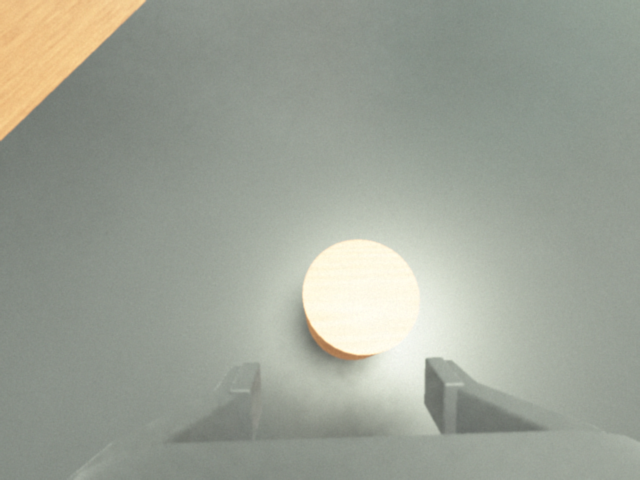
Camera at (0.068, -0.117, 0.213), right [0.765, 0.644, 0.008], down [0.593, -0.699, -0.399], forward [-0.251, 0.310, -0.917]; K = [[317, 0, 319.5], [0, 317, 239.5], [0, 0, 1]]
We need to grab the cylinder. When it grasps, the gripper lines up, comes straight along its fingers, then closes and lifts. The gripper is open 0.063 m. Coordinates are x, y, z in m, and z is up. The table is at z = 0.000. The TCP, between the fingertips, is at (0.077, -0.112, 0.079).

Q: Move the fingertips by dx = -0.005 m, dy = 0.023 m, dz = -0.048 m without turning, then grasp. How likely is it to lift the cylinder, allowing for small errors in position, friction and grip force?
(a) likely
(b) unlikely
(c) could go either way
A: c

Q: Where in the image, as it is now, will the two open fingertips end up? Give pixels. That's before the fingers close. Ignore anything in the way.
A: (297, 342) and (411, 339)

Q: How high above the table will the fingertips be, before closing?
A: 0.031 m

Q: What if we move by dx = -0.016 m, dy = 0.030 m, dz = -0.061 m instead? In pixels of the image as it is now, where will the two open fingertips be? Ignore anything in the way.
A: (293, 323) and (397, 320)

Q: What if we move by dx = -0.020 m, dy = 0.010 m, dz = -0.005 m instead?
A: (246, 333) and (393, 329)

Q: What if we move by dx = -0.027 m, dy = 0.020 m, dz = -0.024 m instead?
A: (257, 312) and (384, 309)

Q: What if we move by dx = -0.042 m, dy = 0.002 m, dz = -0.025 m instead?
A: (211, 320) and (339, 317)

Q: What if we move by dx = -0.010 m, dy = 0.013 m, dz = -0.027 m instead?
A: (274, 346) and (403, 343)

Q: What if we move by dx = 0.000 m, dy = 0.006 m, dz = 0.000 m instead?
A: (272, 372) and (432, 367)

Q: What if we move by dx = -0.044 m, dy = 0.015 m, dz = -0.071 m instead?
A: (246, 314) and (344, 311)
